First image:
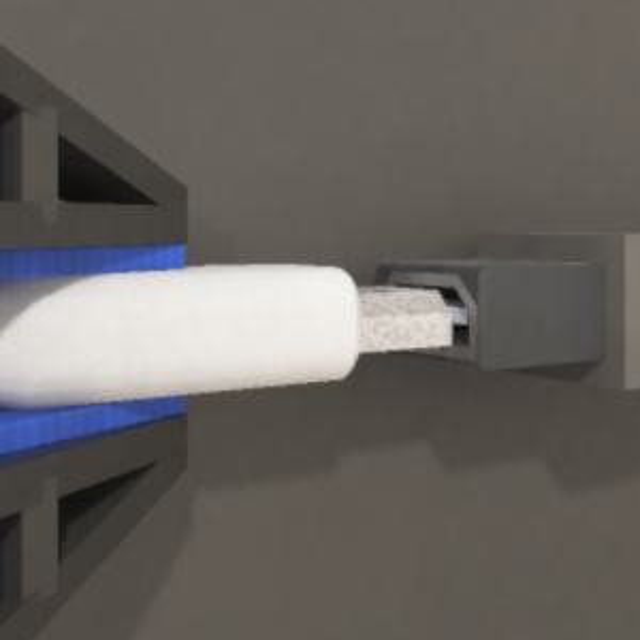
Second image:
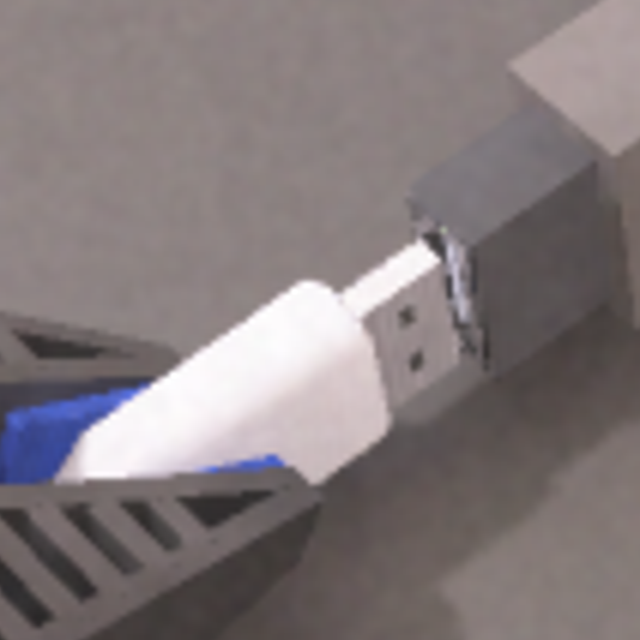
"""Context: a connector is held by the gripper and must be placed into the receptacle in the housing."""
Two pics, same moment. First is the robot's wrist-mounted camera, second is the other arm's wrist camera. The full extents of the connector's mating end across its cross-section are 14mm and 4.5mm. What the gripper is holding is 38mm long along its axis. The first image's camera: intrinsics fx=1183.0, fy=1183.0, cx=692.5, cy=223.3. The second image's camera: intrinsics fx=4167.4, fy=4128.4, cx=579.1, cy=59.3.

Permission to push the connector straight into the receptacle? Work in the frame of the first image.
Yes. It's lined up and straight, so slide it straight in.
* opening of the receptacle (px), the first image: [424, 313]
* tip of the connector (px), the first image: [410, 313]
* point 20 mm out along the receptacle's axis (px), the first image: [198, 326]
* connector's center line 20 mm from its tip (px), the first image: [178, 327]
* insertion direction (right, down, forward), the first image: [0.72, 0.00, 0.69]
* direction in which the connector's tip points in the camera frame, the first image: [0.72, 0.00, 0.69]
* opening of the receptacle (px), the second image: [449, 286]
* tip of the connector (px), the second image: [435, 295]
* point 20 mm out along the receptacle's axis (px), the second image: [259, 419]
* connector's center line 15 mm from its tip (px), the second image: [293, 395]
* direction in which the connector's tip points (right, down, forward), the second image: [0.76, -0.53, 0.37]
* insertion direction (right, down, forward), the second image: [0.76, -0.53, 0.37]
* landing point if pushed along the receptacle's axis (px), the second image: [448, 286]
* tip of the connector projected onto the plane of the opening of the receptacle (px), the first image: [424, 312]

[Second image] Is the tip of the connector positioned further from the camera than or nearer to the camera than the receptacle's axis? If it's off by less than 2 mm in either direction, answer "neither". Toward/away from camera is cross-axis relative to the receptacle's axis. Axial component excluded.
neither
